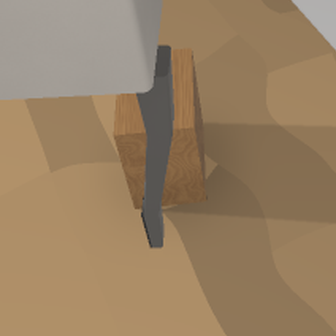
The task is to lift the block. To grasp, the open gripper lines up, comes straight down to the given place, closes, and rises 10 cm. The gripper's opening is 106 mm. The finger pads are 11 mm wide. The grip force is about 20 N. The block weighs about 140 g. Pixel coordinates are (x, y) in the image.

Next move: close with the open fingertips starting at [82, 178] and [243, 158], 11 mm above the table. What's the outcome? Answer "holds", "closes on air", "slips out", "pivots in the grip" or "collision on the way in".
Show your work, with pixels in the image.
Way in: clear.
The fingers overlap it by 62 mm from their tips.
Width at the pads: 46 mm
Once gripped, the pads press on it head-on.
Weight: about 140 g
Center of mass: [163, 128], 12 mm horizontally from the middle of where it's gripped
The pads can hold that.
Answer: holds
